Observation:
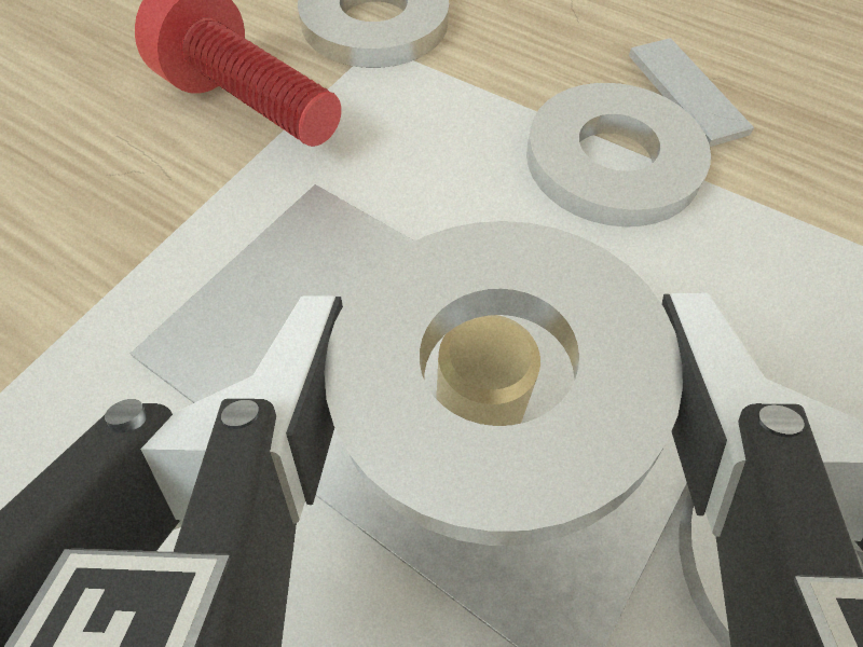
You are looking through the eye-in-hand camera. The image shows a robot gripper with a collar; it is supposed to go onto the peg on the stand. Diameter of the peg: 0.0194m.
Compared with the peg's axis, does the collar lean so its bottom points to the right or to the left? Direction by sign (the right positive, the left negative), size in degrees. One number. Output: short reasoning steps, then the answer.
Bottom at [498, 376]
10 mm back along its center line: [498, 342]
If it were straight, that would be at [505, 344]
The difference has a component of 7.9 px to the left
At about 7.15 px/mm, that's 7.9 / 7.15 = 1.1 mm
Its top leans asin(1.1 / 10) = 6° that way, so its bottom points to the right
=> 6
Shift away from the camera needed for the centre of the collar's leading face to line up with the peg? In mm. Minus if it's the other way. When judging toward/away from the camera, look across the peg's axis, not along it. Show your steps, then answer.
Bottom at [498, 376], peg at [490, 352]
Gap along the axis ≈ 16.3 mm
Pushed straight on, it lands at [488, 417]
Its miss has a component of 64.4 px nearer to the camera
Scale that way ≈ 4.94 px/mm
Offset = 64.4 / 4.94 = 13.0 mm
=> 13.0
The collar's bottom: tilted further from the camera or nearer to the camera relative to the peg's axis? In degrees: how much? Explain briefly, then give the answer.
Bottom at [498, 376]
10 mm back along its center line: [498, 342]
If it were straight, that would be at [505, 344]
The difference has a component of 0.9 px further from the camera
At about 6.14 px/mm, that's 0.9 / 6.14 = 0.1 mm
Its top leans asin(0.1 / 10) = 1° that way, so its bottom points nearer to the camera
=> nearer, 1°
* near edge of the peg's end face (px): [482, 388]
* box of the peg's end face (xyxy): [449, 317, 531, 389]
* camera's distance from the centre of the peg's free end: 11.9 cm
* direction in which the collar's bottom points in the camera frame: [0.09, 0.55, 0.83]
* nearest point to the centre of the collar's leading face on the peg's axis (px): [499, 304]
